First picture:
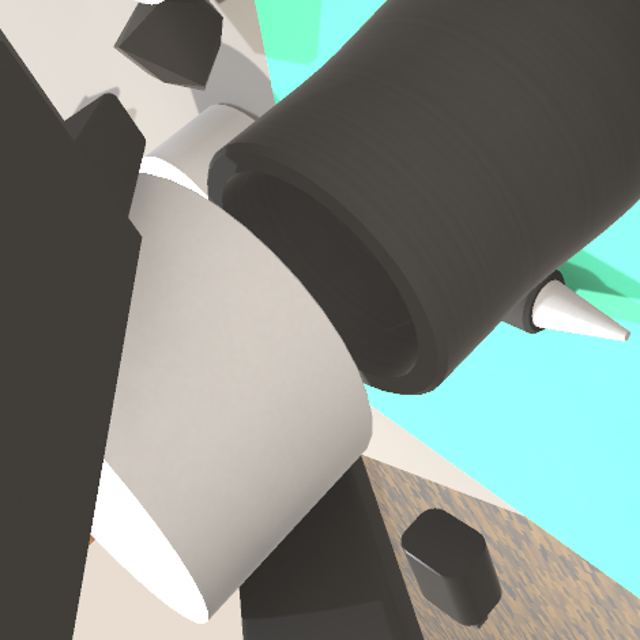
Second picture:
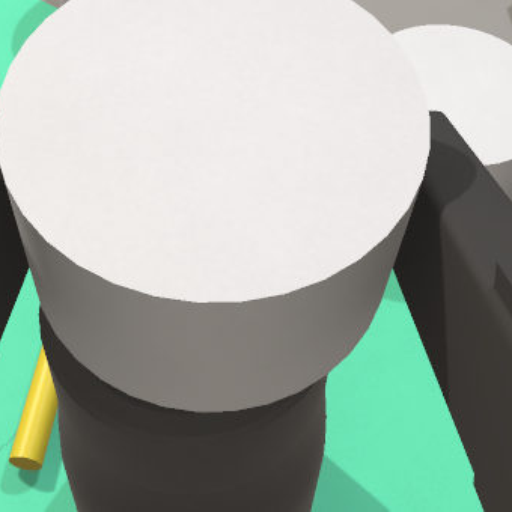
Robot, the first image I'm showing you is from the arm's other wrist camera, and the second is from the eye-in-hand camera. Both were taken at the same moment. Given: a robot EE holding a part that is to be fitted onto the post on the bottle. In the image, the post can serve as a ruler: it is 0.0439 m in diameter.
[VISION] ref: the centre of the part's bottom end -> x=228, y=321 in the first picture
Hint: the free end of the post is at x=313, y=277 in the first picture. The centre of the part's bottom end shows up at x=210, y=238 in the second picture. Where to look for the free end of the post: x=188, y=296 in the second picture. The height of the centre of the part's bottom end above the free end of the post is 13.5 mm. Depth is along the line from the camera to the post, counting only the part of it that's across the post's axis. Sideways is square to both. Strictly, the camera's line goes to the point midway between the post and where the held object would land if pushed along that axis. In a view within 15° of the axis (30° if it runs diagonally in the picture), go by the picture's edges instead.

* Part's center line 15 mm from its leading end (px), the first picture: x=147, y=395
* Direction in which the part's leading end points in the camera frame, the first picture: [0.70, -0.60, 0.39]
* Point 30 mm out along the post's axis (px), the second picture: x=184, y=168
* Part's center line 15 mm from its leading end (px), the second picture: x=211, y=175
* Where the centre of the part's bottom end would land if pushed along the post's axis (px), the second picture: x=210, y=289
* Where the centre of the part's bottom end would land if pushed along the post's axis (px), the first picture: x=297, y=259

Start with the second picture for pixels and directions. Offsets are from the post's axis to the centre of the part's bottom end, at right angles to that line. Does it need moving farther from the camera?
No.

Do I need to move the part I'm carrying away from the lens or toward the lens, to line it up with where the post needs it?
I need to move it toward the lens.

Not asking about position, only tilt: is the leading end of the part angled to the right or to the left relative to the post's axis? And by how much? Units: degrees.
1° left

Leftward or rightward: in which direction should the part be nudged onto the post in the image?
Leftward

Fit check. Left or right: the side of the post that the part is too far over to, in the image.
Right

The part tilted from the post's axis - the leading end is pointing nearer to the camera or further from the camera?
Further

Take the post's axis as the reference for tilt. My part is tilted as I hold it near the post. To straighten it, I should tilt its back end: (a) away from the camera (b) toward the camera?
a
